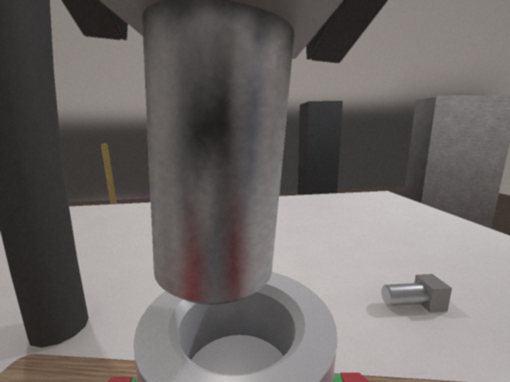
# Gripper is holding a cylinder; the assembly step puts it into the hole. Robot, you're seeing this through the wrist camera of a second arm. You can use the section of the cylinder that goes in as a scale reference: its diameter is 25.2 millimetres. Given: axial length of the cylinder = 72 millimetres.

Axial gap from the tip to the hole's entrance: 10.8 mm
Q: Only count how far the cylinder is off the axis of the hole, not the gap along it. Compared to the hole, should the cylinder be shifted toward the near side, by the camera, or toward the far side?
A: Toward the near side, 1.1 mm.
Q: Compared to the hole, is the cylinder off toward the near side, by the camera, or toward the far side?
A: Toward the far side, 1.1 mm.
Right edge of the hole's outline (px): (293, 312)
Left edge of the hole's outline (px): (178, 320)
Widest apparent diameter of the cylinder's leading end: 97 px
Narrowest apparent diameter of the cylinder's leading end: 54 px
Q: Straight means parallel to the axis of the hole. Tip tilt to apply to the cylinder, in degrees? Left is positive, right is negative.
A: -3°
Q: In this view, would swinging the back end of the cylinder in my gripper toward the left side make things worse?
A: No
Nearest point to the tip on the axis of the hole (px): (237, 274)
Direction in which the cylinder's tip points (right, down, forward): [-0.06, 0.96, 0.28]
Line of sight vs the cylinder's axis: 58 degrees
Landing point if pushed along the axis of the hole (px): (215, 314)
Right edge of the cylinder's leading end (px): (261, 272)
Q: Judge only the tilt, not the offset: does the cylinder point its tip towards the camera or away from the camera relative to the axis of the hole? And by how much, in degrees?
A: Away, 2 degrees
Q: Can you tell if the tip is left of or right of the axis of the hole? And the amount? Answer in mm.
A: Left, 5.0 mm
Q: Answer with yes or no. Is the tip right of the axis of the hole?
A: No
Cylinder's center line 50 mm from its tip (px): (221, 14)
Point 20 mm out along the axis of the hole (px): (237, 235)
